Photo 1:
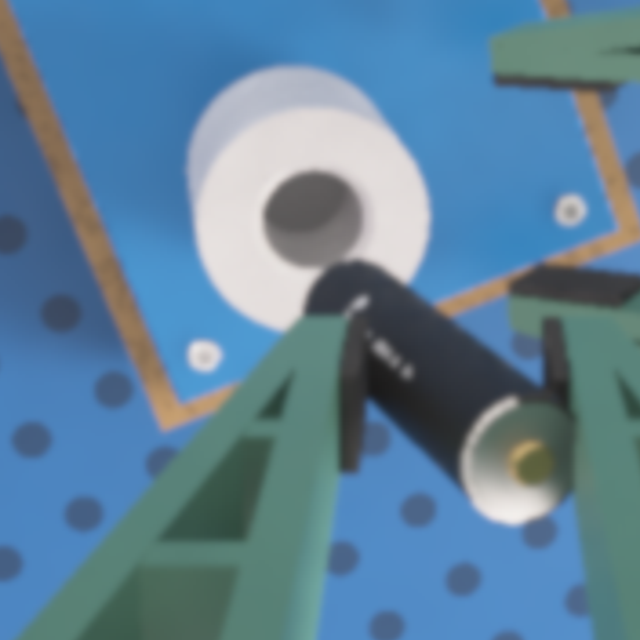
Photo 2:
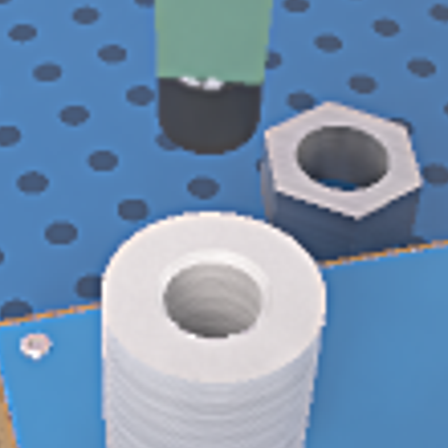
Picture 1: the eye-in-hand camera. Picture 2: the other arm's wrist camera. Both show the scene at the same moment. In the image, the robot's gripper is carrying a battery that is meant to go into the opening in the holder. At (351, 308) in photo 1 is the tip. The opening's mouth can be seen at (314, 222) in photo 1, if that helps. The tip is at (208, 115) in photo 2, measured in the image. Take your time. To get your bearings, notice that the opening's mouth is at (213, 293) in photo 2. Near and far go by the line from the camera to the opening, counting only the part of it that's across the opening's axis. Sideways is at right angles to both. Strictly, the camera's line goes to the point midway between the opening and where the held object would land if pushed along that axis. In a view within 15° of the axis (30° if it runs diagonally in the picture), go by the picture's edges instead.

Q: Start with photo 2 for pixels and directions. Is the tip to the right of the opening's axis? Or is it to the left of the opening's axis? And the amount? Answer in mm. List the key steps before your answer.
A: Tip at (208, 115), opening at (213, 293)
Gap along the axis ≈ 28.5 mm
Pushed straight in, it lands at (199, 297)
Its miss has a component of 14.2 px to the left
Scale that way ≈ 8.55 px/mm
Offset = 14.2 / 8.55 = 1.7 mm
=> 1.7 mm left
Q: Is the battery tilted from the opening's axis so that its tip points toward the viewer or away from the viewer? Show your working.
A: If it were straight, the battery would be seen about 48° from end-on
It's seen about 37° from end-on
Its tail end leans 48 - 37 = 11° toward the viewer, so its tip points away from the viewer
=> Away
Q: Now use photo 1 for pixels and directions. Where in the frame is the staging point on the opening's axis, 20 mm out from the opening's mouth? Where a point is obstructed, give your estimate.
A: (333, 269)
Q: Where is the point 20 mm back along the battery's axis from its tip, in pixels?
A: (420, 368)
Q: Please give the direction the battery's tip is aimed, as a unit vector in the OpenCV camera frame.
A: [-0.36, -0.20, 0.91]
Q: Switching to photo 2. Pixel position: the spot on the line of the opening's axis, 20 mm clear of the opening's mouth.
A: (221, 171)
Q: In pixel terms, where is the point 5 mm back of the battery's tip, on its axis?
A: (210, 85)
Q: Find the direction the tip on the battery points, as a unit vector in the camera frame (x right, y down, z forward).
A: [-0.02, 0.42, 0.91]
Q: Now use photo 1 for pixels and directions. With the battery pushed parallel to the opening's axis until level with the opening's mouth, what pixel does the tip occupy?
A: (321, 236)
